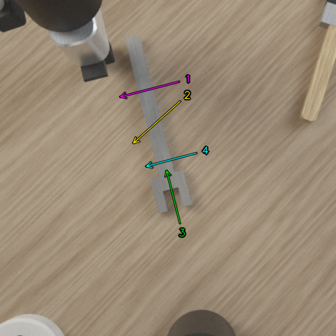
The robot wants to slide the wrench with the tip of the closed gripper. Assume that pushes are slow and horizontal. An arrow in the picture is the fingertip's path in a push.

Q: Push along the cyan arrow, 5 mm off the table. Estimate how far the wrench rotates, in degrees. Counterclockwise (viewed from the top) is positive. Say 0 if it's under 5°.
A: -20
